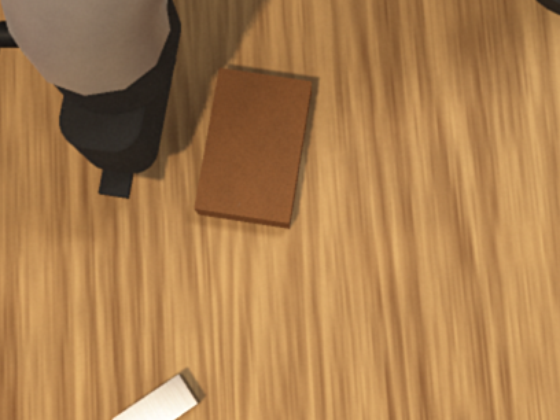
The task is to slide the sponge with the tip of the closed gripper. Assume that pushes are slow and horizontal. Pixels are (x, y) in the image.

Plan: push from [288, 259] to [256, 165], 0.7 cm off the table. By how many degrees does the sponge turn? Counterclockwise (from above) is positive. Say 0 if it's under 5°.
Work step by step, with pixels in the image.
In the image, it goes mostly up.
The center of mass is at [254, 148].
The push's line passes through the center of mass.
Pushing up, through the center of mass, slides it with almost no turn.
Answer: 0
